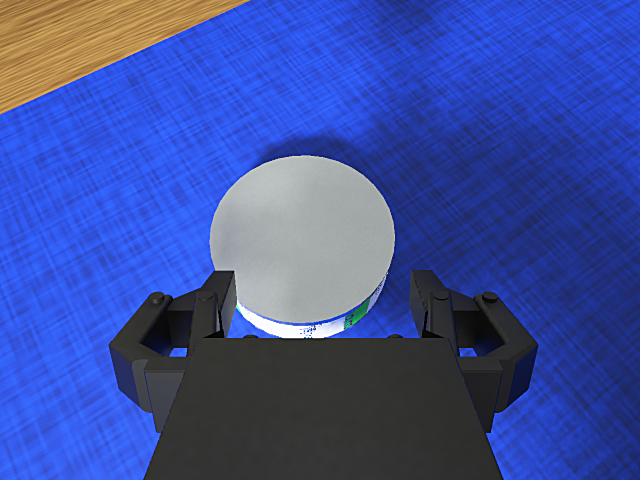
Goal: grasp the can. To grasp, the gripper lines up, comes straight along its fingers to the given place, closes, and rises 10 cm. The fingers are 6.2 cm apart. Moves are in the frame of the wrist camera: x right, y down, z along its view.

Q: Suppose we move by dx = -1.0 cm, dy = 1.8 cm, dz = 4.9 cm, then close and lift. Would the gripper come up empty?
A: Yes

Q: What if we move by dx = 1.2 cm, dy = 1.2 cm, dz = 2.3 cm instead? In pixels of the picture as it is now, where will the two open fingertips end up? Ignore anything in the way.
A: (276, 312) and (430, 312)

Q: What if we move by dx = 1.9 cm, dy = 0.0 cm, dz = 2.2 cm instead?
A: (292, 282) and (446, 282)
